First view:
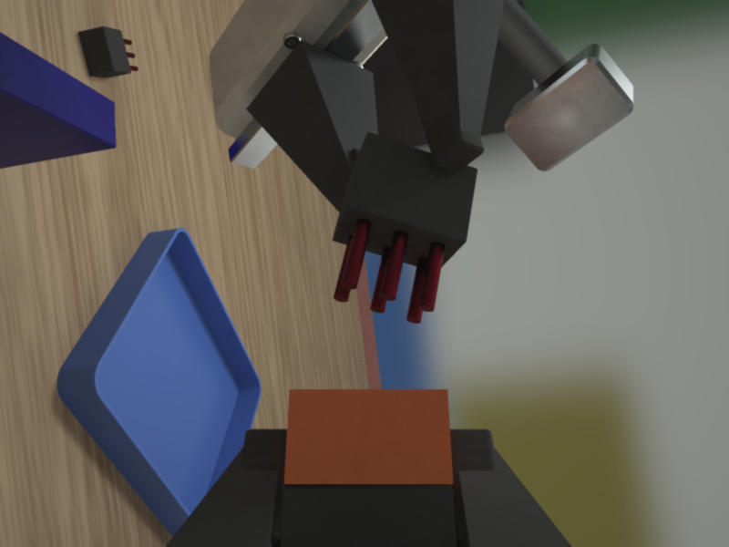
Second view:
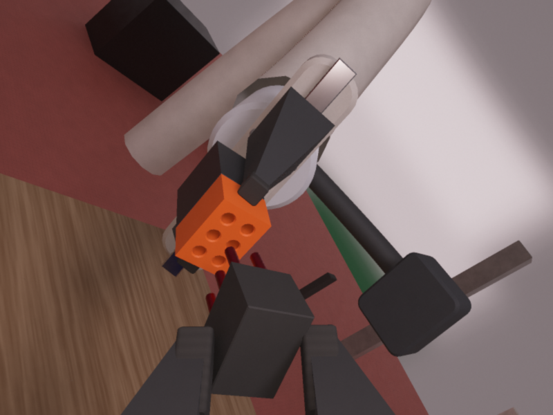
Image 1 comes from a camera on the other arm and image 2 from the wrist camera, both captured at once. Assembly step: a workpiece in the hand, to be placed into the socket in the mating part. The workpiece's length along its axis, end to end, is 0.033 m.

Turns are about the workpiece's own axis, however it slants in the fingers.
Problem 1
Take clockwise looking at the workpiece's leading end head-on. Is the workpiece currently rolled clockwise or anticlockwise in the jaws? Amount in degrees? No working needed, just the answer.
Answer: Anticlockwise, 23 deg
